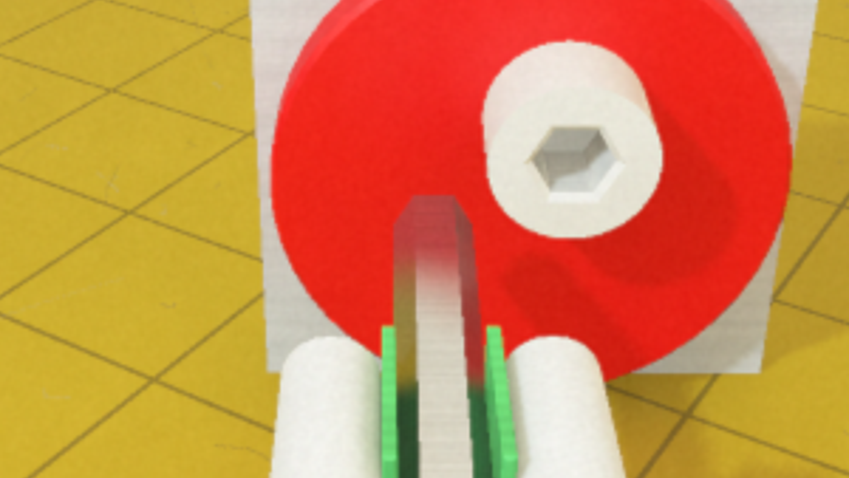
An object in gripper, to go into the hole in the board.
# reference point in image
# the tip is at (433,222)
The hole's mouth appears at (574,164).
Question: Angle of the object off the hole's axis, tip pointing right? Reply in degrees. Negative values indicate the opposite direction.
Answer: 0

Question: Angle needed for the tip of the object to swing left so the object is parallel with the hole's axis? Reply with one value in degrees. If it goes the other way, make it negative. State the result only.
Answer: 0

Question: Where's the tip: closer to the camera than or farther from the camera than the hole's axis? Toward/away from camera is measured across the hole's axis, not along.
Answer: Farther

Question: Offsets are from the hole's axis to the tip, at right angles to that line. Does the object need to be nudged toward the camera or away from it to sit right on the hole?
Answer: Toward it

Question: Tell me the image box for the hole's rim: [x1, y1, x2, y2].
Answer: [534, 131, 615, 196]

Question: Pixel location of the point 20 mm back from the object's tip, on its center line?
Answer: (437,327)

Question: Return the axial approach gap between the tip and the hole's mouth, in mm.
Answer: 1.3

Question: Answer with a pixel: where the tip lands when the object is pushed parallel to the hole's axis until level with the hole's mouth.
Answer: (432,216)

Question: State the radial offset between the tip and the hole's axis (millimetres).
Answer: 16.6
